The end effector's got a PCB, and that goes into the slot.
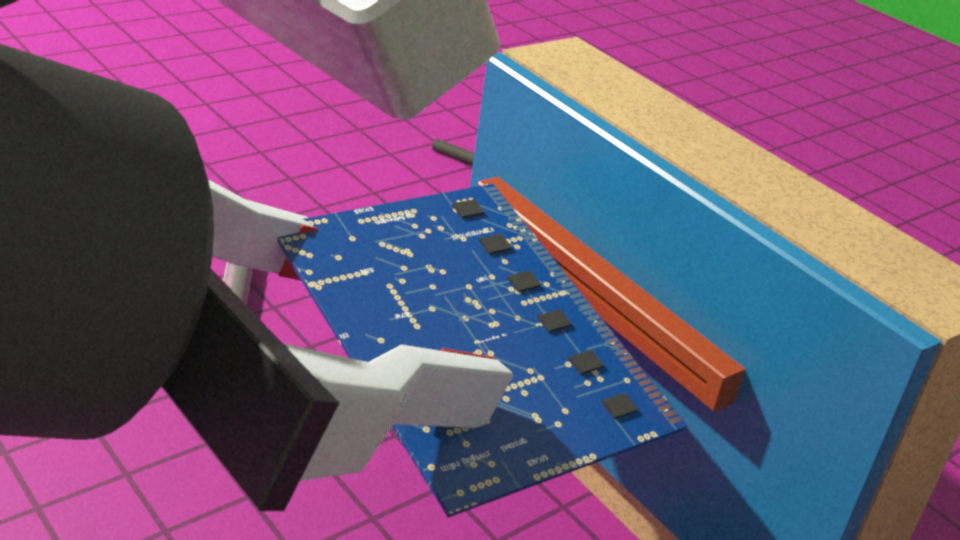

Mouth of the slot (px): (584, 286)
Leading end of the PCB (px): (581, 296)
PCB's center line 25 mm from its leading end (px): (502, 317)
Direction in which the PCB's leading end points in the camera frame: [0.82, -0.19, 0.54]
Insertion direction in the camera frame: [0.80, -0.24, 0.54]
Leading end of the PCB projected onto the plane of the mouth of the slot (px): (593, 292)
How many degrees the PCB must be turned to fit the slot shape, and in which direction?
12° counterclockwise
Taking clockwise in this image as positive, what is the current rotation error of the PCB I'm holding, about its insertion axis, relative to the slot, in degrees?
+12°
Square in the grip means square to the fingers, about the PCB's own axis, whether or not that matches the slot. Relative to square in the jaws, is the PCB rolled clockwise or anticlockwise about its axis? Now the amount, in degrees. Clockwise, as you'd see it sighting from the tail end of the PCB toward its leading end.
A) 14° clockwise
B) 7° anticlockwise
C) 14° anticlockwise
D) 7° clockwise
A
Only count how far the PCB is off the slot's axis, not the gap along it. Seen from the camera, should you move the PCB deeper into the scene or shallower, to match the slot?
Deeper
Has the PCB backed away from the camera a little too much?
No
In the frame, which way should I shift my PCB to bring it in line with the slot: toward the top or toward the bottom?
top
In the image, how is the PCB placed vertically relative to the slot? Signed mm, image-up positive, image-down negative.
-2 mm
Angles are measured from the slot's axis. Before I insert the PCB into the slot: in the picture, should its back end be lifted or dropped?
Dropped
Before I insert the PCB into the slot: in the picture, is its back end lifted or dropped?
Lifted
